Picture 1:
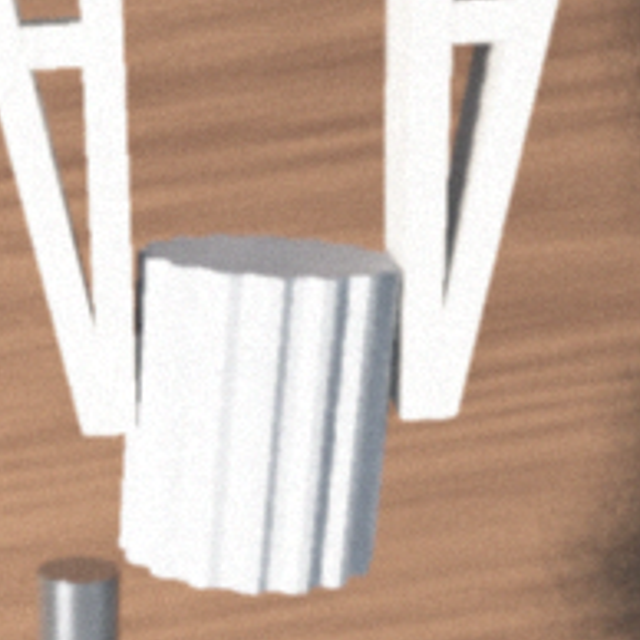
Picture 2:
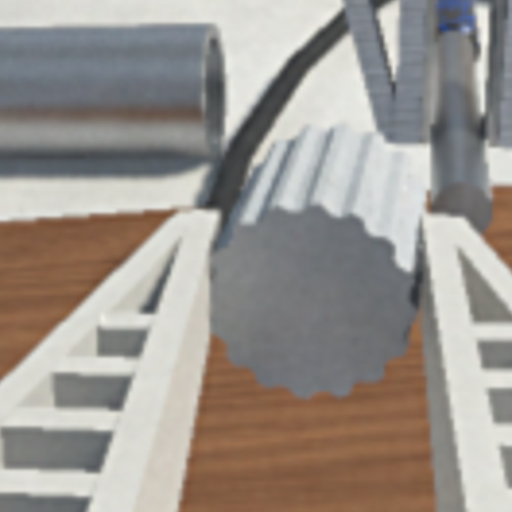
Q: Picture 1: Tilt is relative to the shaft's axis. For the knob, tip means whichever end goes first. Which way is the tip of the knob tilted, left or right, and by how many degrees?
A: Left, 2.6 degrees

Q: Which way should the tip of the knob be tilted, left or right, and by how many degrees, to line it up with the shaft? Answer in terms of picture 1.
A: Right, 2.6 degrees

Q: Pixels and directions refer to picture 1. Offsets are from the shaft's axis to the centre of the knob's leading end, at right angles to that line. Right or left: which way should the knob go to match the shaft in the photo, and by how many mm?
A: Left, 11.5 mm
